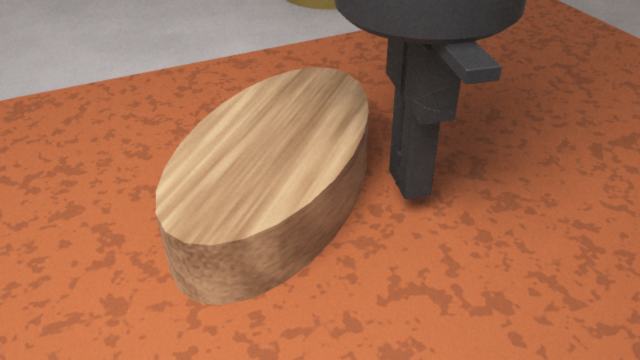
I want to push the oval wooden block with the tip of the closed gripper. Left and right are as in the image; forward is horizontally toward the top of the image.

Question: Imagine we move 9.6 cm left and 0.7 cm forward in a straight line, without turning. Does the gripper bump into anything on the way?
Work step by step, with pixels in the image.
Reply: Path of the gripper's tip: (409, 183) to (226, 177)
Height above the table: 1.1 cm to 1.1 cm
After 1.3 cm, a finger hits the oval wooden block at (364, 128).
Answer: Yes
